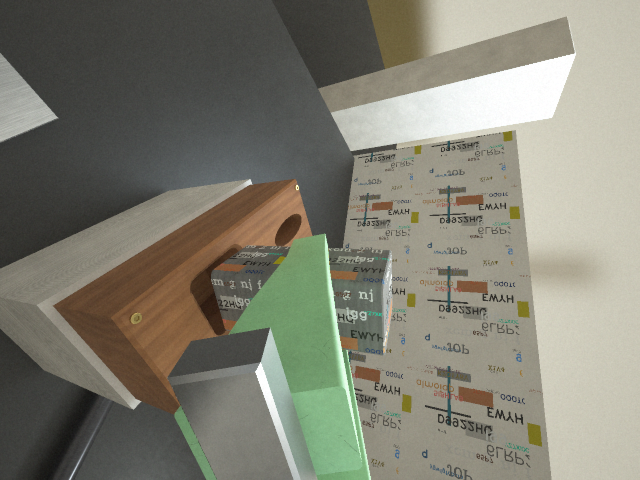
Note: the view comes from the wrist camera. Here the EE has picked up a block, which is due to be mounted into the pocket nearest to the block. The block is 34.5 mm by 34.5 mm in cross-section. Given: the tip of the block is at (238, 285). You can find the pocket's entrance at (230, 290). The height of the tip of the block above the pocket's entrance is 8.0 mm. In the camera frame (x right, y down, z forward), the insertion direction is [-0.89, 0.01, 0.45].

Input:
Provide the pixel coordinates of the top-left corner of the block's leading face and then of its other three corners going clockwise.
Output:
(209, 272), (249, 244), (260, 295), (226, 332)

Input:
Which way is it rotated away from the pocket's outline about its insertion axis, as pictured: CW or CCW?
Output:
CW

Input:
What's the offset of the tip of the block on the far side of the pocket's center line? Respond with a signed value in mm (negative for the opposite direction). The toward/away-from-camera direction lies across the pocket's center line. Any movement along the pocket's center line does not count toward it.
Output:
-2.8

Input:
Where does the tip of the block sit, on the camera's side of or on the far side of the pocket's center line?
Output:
Camera's side

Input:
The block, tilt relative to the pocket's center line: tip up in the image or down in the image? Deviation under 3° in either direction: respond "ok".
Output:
ok

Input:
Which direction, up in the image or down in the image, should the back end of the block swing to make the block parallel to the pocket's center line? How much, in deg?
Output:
Up, 1°

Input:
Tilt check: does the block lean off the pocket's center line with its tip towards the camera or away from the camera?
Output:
Towards

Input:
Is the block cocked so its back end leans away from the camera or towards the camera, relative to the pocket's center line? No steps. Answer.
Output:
Away

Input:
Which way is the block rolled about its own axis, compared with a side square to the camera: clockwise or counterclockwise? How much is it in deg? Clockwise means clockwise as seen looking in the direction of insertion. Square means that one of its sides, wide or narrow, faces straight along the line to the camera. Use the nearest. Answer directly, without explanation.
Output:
Counterclockwise, 34°

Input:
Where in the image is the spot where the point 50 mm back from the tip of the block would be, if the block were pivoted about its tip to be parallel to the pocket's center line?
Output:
(323, 292)

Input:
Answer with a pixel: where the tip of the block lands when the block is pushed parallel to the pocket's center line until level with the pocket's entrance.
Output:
(227, 284)

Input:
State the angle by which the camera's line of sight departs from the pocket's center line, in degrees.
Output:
46°
